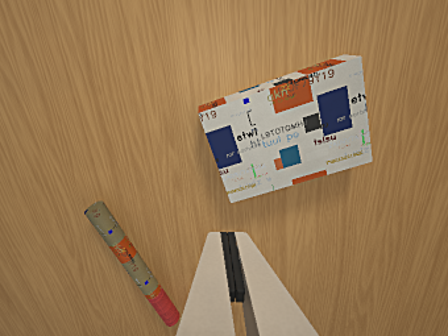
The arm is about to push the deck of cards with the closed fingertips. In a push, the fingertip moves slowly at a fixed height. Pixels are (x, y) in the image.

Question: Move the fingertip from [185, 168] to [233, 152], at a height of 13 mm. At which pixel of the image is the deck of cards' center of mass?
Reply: [283, 133]

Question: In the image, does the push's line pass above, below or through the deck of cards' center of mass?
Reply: Through it

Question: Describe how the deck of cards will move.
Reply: It slides along with almost no turn.
